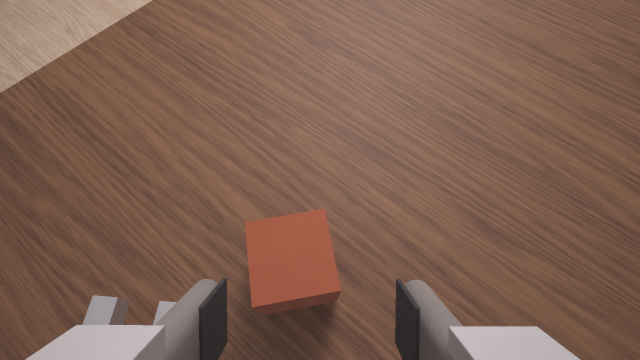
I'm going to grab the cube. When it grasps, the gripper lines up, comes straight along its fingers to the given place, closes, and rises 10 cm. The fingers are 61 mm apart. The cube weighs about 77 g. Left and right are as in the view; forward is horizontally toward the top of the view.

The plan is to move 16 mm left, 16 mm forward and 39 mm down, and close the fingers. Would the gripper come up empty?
Yes
